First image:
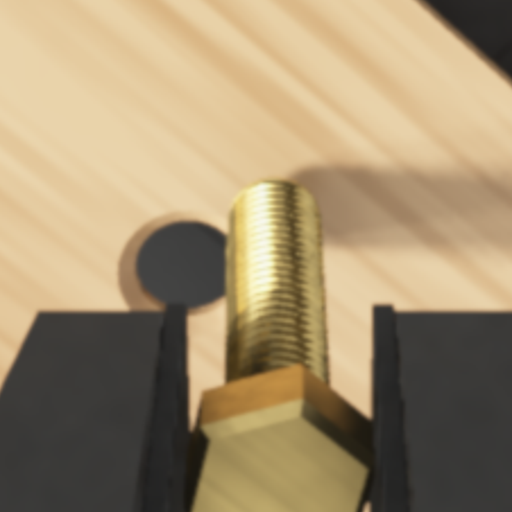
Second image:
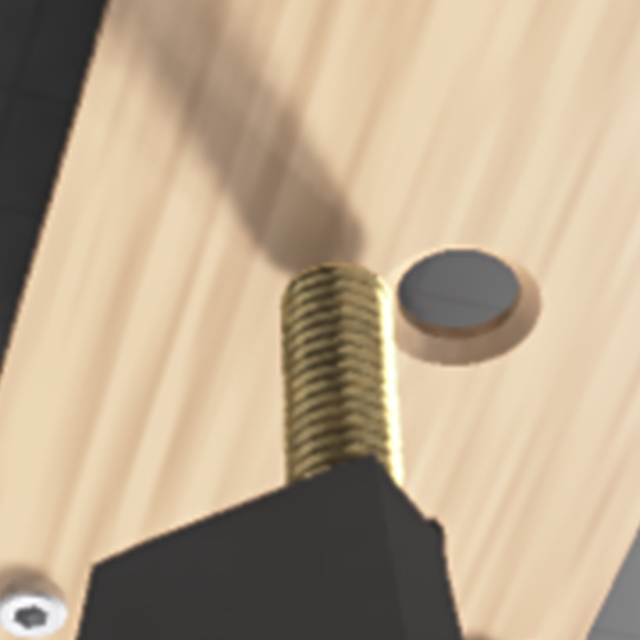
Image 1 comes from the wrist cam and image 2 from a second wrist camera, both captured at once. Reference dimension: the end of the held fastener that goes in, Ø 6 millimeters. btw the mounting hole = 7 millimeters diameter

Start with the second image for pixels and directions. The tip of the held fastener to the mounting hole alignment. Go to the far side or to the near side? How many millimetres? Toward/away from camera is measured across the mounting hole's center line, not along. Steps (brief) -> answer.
The second image: tip at (334,298), mounting hole at (458,306)
The first image: tip at (274,217), mounting hole at (188,274)
Let g be the gap along the axis, d the offset away from the second image's camera, and s the offset to the right in the second image
s ≈ -6.8 mm
In the second image it looks -0.9 mm out along the axis: 0.7 g + 0.71 d + 0.02 s = -0.9
In the first image it looks 5.4 mm across the axis (right is positive): -0.91 d - 0.42 s = 5.4
Solving: g = 1.7 mm, d = -2.8 mm
Final answer: Far side, 2.8 mm
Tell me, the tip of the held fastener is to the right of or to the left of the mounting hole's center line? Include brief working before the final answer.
Tip at (334,298), mounting hole at (458,306)
Gap along the axis ≈ 1.8 mm
Pushed straight in, it lands at (334,274)
Its miss has a component of 123.5 px left
Scale that way ≈ 18.18 px/mm
Offset = 123.5 / 18.18 = 6.8 mm
Final answer: Left
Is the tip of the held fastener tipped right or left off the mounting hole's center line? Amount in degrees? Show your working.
Tip at (334,298)
10 mm back along its center line: (340,437)
If it were straight, that would be at (334,435)
The difference has a component of 6.0 px right
At about 19.54 px/mm, that's 6.0 / 19.54 = 0.3 mm
Its rear end leans asin(0.3 / 10) = 2° that way, so its tip points left
Final answer: Left, 2°
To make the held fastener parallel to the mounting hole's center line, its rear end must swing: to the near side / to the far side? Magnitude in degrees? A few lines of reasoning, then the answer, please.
Tip at (334,298)
10 mm back along its center line: (340,437)
If it were straight, that would be at (334,435)
The difference has a component of 2.5 px to the far side
At about 13.6 px/mm, that's 2.5 / 13.6 = 0.2 mm
Its rear end leans asin(0.2 / 10) = 1° that way, so its tip points to the near side
Final answer: Near side, 1°
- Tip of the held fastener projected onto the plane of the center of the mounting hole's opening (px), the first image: (273,205)
